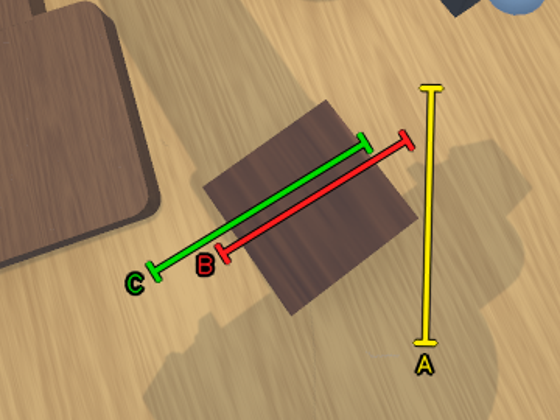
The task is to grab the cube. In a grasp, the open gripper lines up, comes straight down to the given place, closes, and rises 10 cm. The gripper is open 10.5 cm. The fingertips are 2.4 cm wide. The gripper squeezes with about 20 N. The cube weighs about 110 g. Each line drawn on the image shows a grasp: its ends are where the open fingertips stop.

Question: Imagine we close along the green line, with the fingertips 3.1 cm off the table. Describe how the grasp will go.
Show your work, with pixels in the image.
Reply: Open fingertips: [153, 271] and [364, 143]
Way in: clear.
The fingers overlap it by 2.6 cm from their tips.
Width at the pads: 5.8 cm
Once gripped, the pads press on it head-on.
Weight: about 110 g
Center of mass: [315, 209], 1.3 cm horizontally from the middle of where it's gripped
The pads can hold that.
Answer: It's held firmly, and lifts cleanly.
